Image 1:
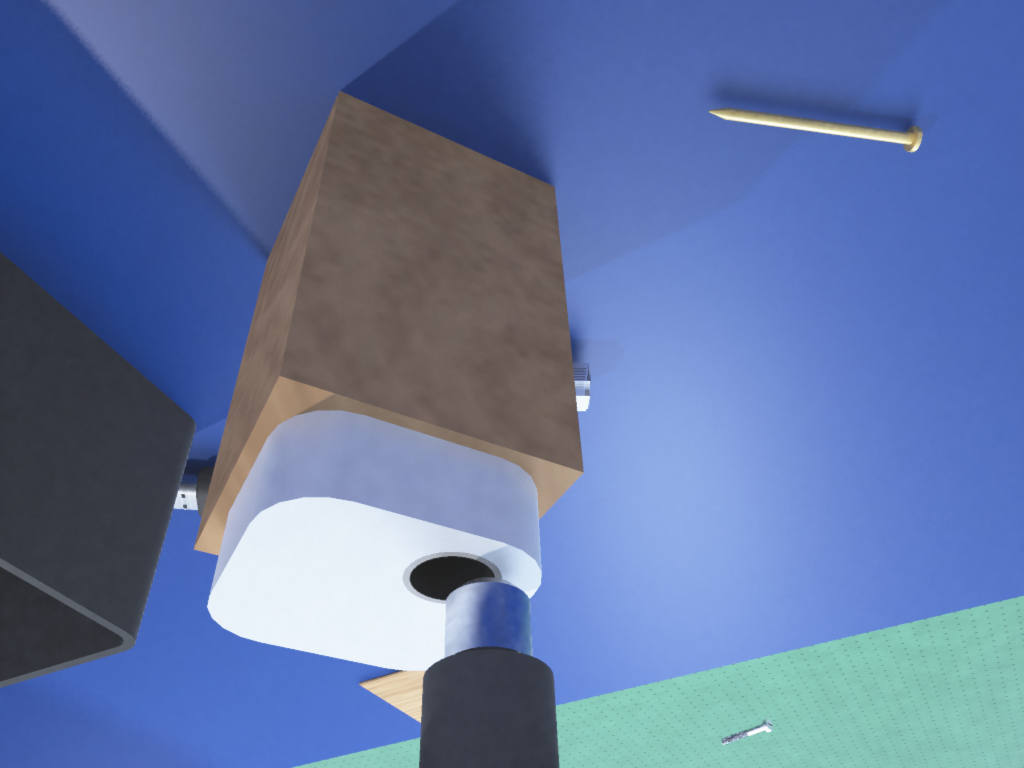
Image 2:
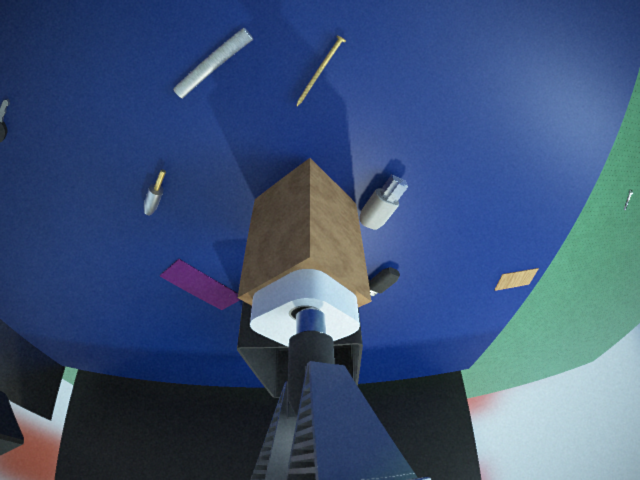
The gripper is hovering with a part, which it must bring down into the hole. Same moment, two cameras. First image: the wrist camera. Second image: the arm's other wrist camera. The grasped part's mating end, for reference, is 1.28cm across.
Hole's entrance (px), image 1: (452, 579)
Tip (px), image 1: (487, 592)
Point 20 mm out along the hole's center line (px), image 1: (449, 705)
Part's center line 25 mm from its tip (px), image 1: (489, 758)
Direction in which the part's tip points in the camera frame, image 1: [-0.03, -0.73, 0.68]
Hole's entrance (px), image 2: (305, 314)
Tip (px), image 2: (310, 312)
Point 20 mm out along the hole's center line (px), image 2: (305, 354)
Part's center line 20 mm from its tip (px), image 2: (311, 354)
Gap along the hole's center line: 2 mm
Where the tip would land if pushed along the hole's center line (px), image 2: (310, 308)
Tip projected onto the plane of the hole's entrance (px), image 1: (487, 580)
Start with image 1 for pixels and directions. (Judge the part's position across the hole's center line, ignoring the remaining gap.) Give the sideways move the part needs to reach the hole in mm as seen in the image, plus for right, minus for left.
-5 mm
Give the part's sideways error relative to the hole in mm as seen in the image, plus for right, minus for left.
+5 mm
